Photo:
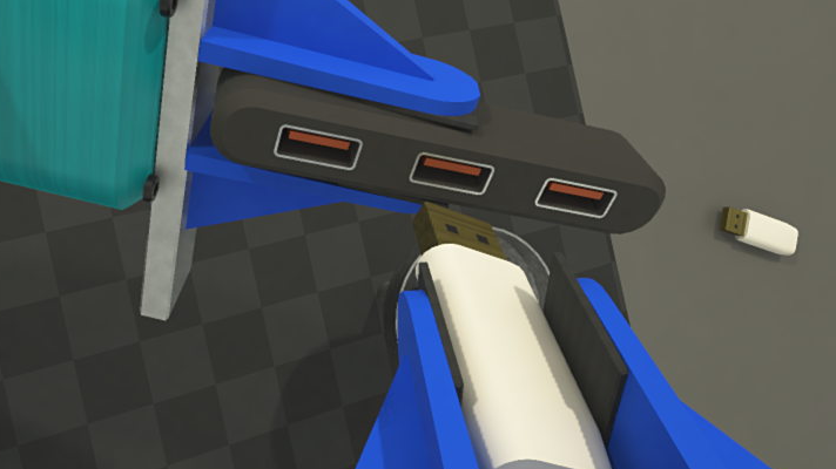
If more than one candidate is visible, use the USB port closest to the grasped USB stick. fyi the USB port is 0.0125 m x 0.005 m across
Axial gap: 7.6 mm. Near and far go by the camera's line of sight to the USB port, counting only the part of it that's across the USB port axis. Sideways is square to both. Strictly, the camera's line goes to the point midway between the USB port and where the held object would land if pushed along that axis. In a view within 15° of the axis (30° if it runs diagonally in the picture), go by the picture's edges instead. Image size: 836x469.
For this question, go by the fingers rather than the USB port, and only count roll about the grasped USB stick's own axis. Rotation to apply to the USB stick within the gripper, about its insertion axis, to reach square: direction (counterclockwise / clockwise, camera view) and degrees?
counterclockwise, 27°
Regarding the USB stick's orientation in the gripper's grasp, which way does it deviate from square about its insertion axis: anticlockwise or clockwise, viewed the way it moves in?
Clockwise
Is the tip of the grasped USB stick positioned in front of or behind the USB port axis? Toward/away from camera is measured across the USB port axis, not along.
Behind
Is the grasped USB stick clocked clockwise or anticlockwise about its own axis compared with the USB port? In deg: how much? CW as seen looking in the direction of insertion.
Clockwise, 9°
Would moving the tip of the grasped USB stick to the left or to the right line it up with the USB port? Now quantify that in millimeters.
Right, 2.9 mm
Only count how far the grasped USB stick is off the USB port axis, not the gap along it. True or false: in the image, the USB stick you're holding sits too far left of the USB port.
True
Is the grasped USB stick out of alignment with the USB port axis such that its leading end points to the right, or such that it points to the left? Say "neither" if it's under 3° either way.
neither
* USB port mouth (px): (451, 174)
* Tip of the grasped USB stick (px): (451, 222)
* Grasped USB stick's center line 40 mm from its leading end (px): (534, 446)
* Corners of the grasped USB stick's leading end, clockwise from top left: (424, 199), (491, 223), (476, 244), (410, 222)
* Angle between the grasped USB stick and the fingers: 0°
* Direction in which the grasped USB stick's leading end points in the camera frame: [-0.06, -0.53, 0.85]
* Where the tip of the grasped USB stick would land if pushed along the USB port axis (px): (440, 195)
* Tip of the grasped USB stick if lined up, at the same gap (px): (462, 200)
